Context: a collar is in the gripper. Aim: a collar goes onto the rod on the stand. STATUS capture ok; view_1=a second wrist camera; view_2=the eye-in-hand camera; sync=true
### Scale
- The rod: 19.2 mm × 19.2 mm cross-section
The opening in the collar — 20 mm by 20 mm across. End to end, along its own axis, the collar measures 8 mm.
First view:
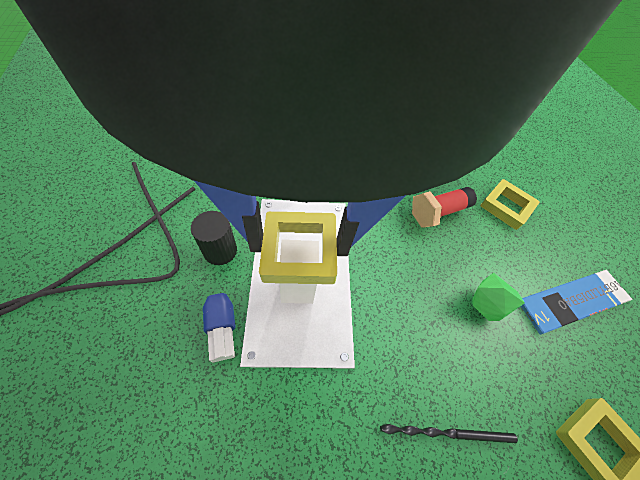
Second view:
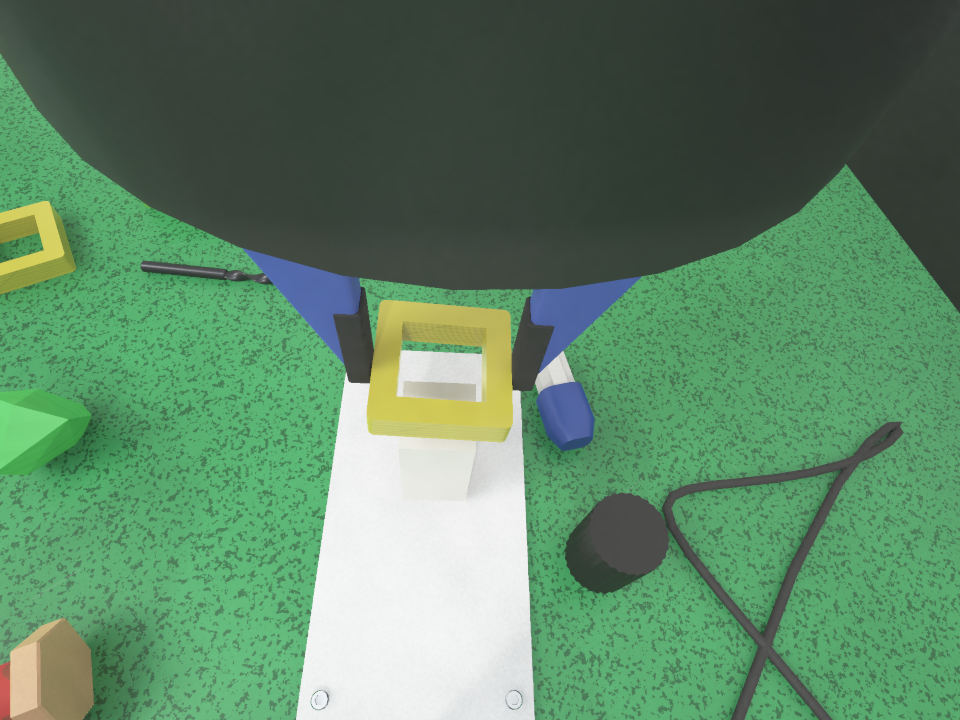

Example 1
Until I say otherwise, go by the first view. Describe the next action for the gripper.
Swing the collar's top 3 degrees right, pivoting on its lower end. Move the collar 3.9 mm farther from the camera. Then slide it straight on.

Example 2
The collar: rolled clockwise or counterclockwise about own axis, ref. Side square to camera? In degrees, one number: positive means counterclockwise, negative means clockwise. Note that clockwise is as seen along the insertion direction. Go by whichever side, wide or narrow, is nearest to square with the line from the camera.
-4
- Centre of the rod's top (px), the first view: [299, 256]
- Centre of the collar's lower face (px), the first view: [300, 251]
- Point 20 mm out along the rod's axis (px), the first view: [300, 235]
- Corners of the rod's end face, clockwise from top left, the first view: [281, 239], [318, 241], [318, 275], [278, 273]
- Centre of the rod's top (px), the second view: [438, 415]
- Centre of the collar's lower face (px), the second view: [440, 378]
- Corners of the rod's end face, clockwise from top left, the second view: [403, 380], [476, 383], [475, 451], [398, 448]
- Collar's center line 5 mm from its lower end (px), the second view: [442, 367]
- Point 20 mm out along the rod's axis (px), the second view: [440, 376]
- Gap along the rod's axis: 12.5 mm
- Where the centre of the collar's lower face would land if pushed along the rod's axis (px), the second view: [439, 401]
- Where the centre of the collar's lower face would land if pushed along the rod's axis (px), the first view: [299, 263]
